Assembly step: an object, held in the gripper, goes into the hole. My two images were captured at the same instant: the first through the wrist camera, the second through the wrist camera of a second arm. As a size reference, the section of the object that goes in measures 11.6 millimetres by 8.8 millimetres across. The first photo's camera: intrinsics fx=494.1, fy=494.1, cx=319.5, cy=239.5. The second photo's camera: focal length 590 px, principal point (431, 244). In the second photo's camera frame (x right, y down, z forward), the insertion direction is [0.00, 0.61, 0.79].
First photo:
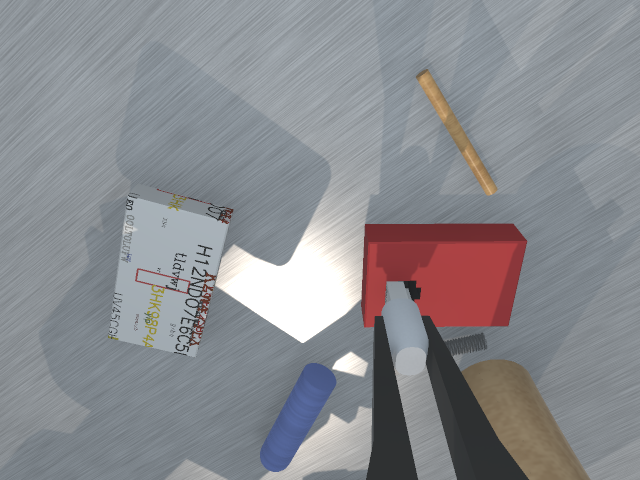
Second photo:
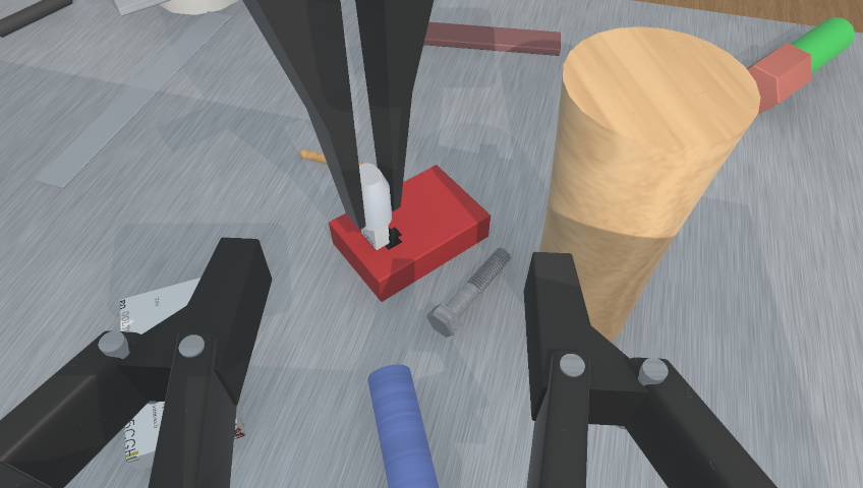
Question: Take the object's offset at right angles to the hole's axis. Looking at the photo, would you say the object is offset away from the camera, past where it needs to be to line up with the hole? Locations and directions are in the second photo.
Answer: No

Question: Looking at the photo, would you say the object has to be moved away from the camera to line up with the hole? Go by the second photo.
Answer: Yes

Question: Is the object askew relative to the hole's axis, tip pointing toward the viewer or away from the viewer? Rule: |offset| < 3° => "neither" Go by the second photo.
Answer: neither
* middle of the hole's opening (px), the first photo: (406, 293)
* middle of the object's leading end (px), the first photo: (393, 293)
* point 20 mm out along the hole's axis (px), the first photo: (414, 324)
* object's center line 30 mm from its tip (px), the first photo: (406, 342)
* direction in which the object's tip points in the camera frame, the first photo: [-0.01, -0.47, 0.88]
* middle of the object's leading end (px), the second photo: (375, 238)
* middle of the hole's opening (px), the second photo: (387, 237)
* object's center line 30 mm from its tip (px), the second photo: (369, 191)
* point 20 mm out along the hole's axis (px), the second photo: (384, 206)
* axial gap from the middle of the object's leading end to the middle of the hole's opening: 1.6 mm
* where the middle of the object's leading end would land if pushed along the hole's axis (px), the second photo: (375, 240)
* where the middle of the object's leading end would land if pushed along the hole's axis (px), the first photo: (393, 290)

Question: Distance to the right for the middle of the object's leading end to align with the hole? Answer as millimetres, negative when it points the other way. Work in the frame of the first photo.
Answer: 4.7

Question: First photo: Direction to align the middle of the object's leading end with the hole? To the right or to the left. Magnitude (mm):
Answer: right, 4.7 mm
